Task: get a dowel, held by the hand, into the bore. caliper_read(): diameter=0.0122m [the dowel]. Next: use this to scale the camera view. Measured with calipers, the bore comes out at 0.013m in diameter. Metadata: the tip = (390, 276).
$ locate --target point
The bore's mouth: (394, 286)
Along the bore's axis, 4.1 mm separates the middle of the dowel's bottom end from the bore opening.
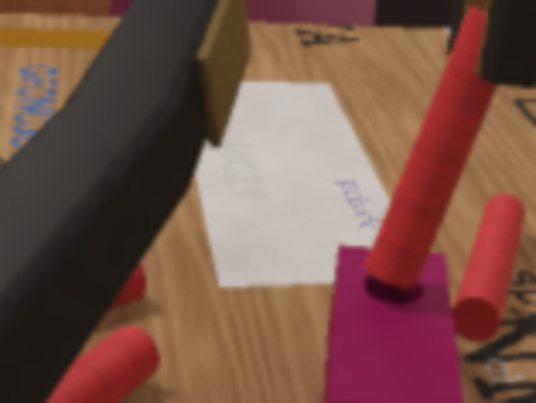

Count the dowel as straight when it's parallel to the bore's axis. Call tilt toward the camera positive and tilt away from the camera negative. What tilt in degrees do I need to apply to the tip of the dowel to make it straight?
-14°
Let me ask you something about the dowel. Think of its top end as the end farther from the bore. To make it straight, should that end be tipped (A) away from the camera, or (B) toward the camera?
B
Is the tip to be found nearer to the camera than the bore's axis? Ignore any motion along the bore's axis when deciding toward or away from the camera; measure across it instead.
Yes
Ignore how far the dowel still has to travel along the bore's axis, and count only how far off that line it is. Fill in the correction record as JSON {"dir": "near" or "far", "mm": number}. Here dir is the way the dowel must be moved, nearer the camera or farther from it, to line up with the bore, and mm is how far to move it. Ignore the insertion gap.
{"dir": "far", "mm": 3.1}
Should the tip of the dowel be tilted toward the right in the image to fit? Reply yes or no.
yes
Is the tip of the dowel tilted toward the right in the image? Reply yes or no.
no
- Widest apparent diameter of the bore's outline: 59 px
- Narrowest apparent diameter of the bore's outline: 30 px
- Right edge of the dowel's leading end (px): (416, 286)
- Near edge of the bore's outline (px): (392, 301)
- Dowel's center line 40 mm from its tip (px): (460, 104)
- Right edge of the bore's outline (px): (423, 290)
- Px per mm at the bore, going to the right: 4.6
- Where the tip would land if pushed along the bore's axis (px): (387, 293)
